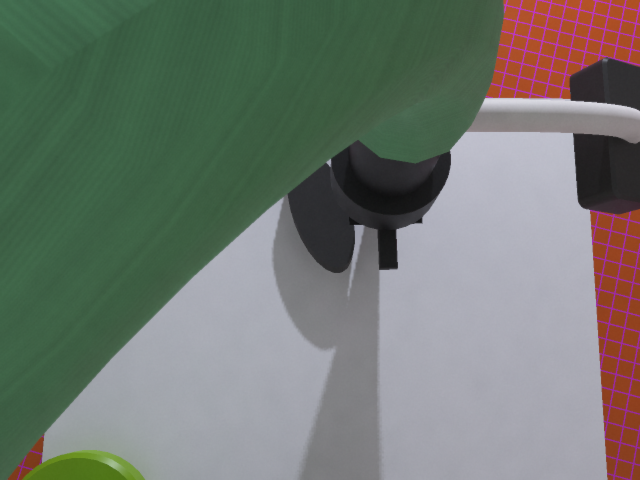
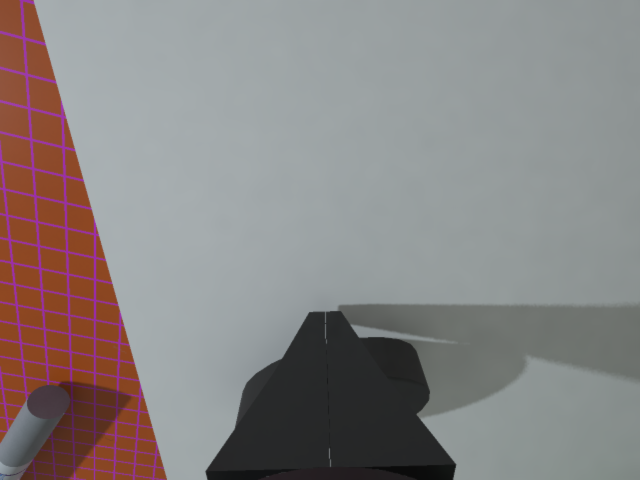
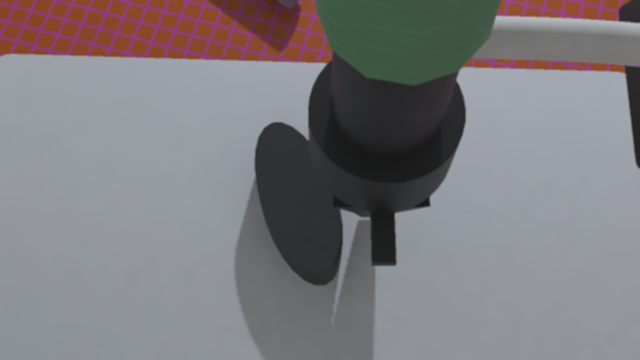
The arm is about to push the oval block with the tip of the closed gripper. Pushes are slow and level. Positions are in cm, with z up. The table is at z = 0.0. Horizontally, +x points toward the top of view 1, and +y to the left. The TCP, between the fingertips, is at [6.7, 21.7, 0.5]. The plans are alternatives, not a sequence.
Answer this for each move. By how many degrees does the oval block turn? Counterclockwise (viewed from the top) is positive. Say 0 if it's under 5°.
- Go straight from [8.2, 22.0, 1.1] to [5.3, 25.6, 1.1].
-30
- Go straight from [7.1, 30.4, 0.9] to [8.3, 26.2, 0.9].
-23
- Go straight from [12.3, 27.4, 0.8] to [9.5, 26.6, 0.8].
0
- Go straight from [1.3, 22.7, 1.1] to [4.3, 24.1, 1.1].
0
